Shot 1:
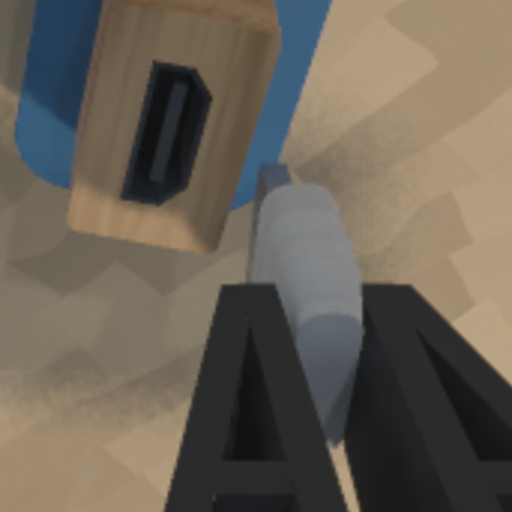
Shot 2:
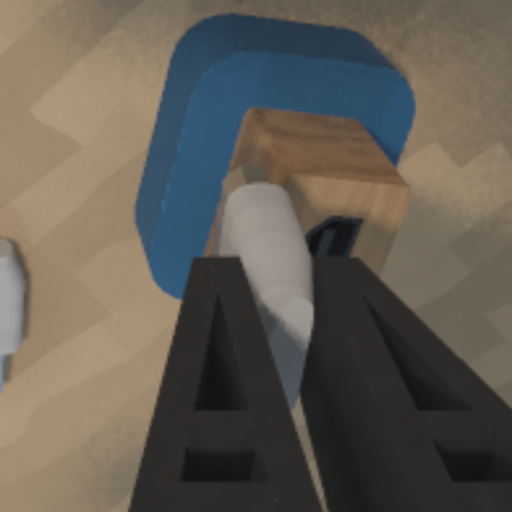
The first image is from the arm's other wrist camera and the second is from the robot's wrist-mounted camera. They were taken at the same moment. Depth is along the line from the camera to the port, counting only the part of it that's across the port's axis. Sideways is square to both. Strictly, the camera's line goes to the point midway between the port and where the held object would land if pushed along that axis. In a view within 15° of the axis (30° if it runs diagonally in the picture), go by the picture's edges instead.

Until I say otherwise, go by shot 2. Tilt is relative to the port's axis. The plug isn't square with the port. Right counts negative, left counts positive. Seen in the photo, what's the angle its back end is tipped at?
5°
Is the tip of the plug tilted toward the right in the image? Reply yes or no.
yes
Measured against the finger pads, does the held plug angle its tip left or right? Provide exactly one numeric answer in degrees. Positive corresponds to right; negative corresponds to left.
0
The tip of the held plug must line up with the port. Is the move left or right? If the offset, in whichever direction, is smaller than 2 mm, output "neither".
Right
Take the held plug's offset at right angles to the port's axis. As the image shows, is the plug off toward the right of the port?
No
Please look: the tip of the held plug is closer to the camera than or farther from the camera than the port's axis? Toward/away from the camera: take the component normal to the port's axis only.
Closer
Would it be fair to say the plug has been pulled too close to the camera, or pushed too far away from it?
pulled
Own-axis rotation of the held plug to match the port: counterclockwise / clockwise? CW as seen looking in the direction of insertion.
Clockwise
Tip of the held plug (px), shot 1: [273, 221]
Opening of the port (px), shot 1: [167, 138]
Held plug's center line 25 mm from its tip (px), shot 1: [316, 373]
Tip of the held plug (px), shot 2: [236, 214]
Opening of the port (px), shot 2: [318, 271]
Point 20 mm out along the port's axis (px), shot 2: [372, 369]
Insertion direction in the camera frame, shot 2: [-0.08, -0.57, 0.82]
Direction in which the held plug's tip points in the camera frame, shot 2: [0.00, -0.61, 0.80]
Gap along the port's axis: 1 mm
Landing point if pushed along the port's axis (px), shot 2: [235, 212]
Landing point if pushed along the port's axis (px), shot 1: [273, 218]
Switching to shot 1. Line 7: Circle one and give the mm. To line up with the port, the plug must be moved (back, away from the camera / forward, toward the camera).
Forward, toward the camera, 10 mm
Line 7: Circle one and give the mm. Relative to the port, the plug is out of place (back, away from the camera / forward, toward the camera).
Back, away from the camera, 10 mm
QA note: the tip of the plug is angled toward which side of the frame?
Left
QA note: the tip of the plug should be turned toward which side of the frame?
Right
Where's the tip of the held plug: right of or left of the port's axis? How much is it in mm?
Right, 10 mm
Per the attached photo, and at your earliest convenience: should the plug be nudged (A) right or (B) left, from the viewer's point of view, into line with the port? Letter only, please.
B
